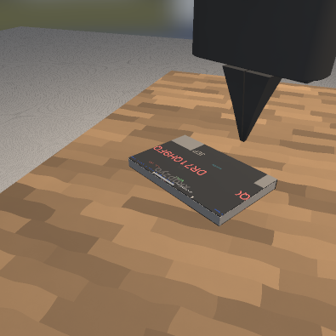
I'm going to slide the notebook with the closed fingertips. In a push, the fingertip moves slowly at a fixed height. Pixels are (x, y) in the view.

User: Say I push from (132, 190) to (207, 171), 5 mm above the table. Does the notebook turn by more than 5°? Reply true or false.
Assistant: false
